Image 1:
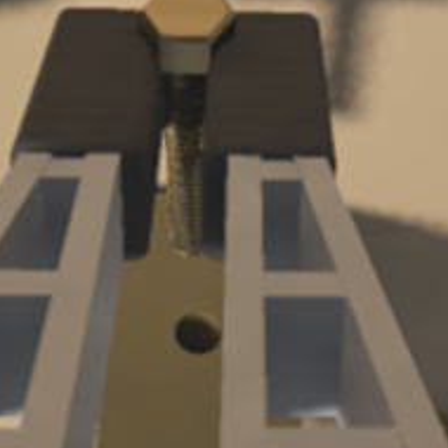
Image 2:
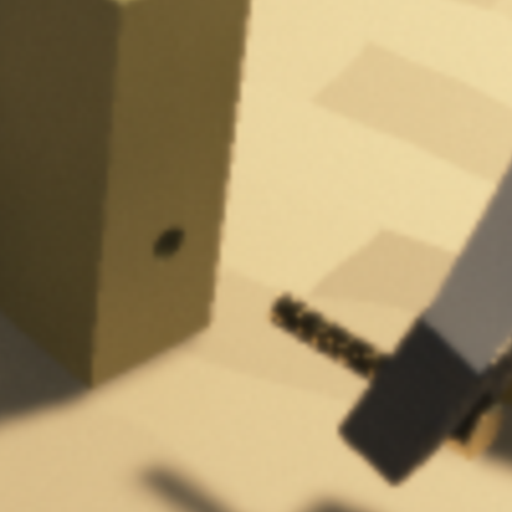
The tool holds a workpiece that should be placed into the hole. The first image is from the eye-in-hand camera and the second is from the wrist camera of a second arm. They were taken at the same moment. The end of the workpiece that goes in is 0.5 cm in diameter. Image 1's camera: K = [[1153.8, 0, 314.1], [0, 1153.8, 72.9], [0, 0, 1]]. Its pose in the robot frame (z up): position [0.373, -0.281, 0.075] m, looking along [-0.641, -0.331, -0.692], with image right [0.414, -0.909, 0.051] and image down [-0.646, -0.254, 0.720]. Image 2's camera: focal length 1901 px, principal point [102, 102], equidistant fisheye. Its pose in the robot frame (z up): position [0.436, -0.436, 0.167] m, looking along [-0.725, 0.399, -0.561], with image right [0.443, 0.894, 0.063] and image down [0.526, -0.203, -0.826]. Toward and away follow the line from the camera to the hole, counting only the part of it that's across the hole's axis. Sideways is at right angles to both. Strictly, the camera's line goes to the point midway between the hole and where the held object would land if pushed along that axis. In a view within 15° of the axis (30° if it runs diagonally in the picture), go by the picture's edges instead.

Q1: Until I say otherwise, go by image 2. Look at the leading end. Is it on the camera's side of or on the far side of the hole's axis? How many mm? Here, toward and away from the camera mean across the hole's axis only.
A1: Far side, 1.8 mm
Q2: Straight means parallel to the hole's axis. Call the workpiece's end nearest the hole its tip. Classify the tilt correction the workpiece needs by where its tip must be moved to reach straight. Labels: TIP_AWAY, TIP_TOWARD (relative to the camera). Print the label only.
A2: TIP_AWAY
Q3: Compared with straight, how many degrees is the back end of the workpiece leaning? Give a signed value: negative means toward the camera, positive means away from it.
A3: +4.8°
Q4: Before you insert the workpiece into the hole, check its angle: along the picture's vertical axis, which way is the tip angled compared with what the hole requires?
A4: Down
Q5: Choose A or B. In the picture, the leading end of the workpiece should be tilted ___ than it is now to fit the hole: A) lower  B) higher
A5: B
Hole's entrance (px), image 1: [197, 333]
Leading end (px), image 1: [192, 240]
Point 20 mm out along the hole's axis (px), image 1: [218, 238]
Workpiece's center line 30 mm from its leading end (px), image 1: [187, 49]
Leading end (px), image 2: [278, 307]
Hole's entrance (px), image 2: [168, 244]
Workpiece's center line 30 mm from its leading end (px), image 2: [455, 413]
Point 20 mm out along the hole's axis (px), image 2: [264, 318]
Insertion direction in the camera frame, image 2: [-0.64, -0.46, 0.61]
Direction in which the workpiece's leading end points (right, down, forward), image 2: [-0.73, -0.42, 0.53]
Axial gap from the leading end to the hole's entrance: 19.7 mm
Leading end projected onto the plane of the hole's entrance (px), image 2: [183, 235]
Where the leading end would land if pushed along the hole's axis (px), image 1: [174, 333]
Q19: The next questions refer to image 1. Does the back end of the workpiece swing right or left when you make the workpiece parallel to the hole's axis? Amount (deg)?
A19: Right, 7.1 deg
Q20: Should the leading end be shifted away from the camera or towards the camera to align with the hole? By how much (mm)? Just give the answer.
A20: Away, 0.6 mm
